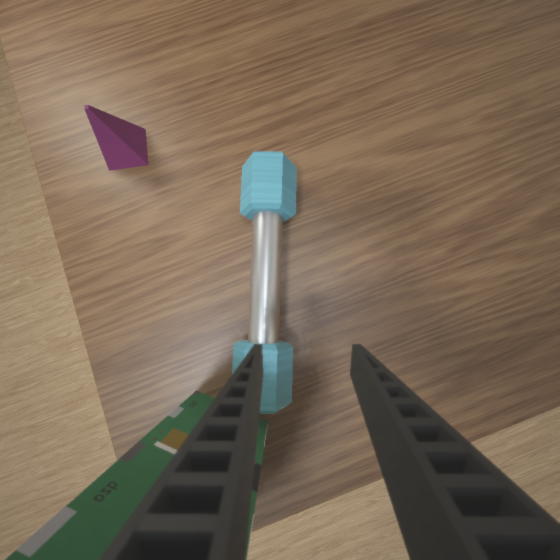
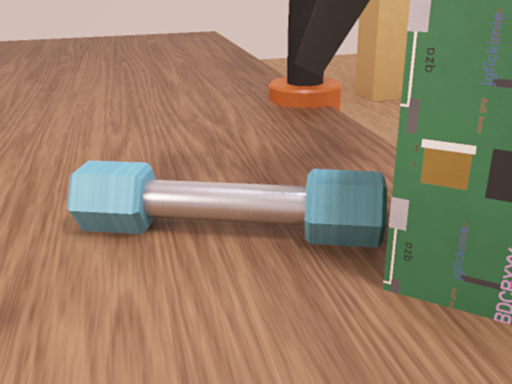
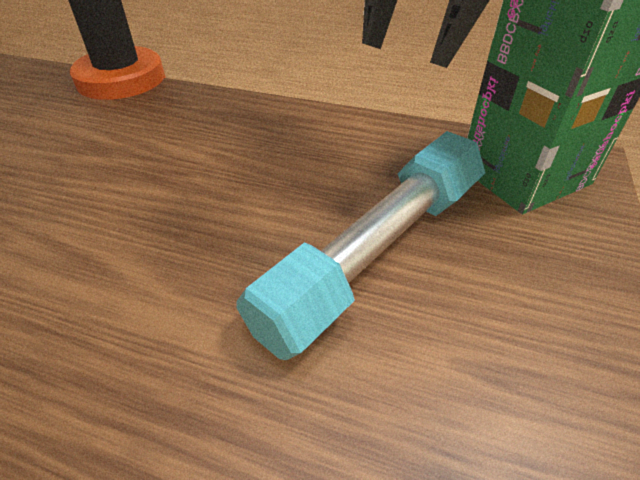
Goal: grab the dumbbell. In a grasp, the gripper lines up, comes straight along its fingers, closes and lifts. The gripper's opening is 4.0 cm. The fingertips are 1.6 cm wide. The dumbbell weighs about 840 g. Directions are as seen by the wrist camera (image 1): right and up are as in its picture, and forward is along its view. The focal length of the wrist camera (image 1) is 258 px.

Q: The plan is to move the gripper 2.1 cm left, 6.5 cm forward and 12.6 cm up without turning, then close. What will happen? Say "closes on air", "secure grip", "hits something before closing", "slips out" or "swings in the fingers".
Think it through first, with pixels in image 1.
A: Open fingertips: (239, 153) and (296, 152)
Their height above the table: 5.3 cm
Way in: clear.
Between the pads: nothing. They close 1.1 cm short of it.
Answer: closes on air

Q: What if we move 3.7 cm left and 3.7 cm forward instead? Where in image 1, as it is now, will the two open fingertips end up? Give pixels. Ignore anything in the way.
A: (205, 340) and (272, 340)

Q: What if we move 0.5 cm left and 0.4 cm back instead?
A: (250, 362) and (341, 362)

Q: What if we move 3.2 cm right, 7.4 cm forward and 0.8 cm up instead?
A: (312, 317) and (366, 317)

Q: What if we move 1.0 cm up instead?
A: (262, 338) and (351, 337)

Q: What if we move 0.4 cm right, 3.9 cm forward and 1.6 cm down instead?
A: (273, 365) and (339, 365)

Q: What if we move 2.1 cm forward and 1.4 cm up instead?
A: (265, 321) and (340, 320)

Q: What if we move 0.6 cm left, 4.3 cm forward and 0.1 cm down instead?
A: (258, 340) and (322, 340)
